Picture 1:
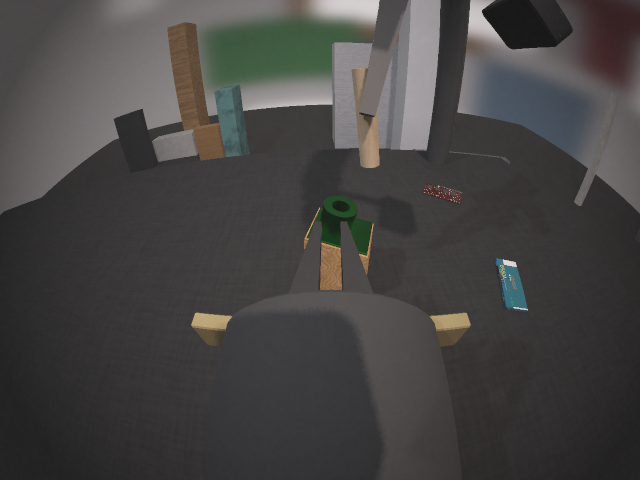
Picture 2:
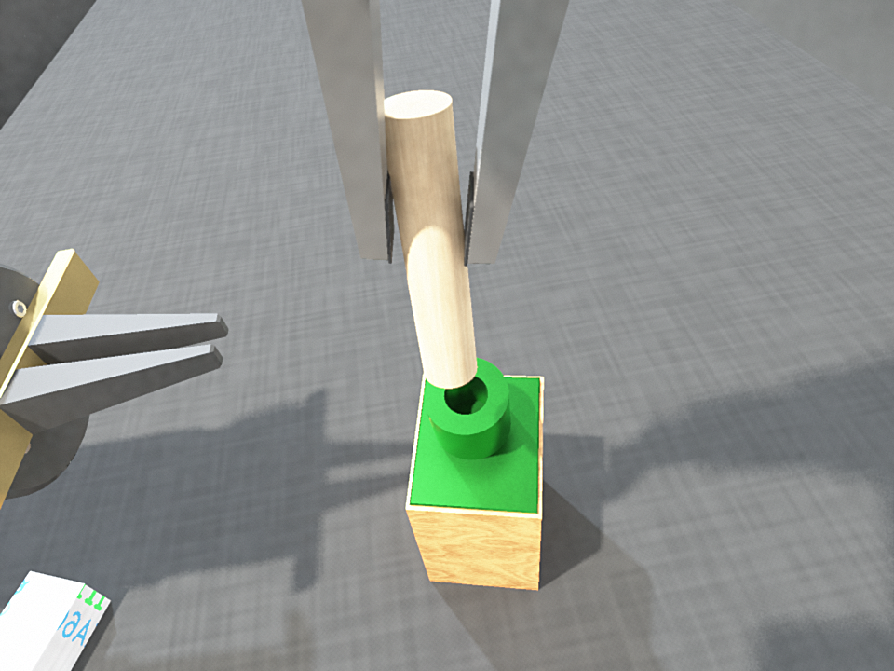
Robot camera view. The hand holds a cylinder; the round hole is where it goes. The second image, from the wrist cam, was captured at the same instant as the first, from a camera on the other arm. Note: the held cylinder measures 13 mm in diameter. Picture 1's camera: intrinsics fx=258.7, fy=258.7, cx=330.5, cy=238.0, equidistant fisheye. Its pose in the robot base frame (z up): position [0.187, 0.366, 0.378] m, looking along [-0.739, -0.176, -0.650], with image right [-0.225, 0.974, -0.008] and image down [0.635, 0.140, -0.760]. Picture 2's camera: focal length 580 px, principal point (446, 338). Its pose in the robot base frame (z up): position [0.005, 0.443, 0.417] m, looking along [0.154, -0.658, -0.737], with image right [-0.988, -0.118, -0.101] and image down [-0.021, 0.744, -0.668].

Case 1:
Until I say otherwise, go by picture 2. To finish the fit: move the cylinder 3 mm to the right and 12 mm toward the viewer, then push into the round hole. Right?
Not yet. That move goes the wrong way. Tilt the cylinder's back end 4° to the left and 17° toward the viewer, pivoting on its tip. Move the cylinder 3 mm to the right and 12 mm away from the viewer. Then slide it straight in.
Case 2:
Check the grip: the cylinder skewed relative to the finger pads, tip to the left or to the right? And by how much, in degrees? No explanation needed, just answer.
right, 8°
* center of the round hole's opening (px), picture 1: (340, 206)
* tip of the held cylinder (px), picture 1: (369, 164)
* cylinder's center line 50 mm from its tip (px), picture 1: (364, 90)
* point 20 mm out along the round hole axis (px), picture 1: (346, 183)
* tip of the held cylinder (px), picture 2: (450, 368)
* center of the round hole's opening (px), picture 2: (465, 394)
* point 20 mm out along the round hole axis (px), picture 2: (459, 364)
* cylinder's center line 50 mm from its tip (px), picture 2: (424, 180)
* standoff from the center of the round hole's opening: 40 mm
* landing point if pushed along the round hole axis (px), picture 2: (465, 429)
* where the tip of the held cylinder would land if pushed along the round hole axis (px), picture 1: (356, 209)
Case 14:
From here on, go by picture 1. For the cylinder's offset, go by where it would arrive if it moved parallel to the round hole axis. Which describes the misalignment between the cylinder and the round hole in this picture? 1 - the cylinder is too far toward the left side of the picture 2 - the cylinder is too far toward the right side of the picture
2
